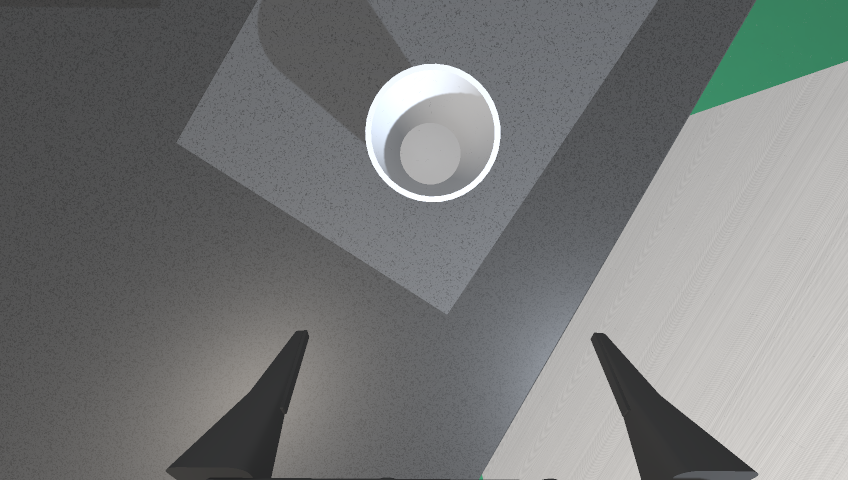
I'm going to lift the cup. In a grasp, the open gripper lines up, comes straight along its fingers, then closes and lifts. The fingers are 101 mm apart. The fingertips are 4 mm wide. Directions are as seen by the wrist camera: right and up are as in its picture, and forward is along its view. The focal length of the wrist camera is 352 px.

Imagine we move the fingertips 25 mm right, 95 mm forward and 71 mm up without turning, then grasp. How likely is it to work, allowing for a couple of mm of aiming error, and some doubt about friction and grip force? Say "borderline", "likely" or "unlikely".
unlikely

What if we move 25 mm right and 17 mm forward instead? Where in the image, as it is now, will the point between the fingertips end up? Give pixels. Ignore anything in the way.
(507, 323)

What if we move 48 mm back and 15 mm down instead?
(466, 460)
